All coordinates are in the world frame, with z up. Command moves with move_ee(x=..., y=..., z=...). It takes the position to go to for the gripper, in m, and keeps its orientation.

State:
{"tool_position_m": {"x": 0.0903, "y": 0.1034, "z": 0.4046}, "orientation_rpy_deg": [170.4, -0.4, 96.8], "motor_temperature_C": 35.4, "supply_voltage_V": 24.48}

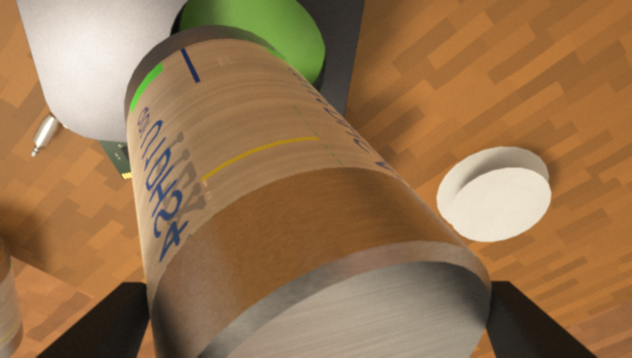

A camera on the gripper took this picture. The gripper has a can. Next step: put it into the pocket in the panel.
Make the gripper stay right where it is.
move_ee(x=0.0903, y=0.1034, z=0.4046)
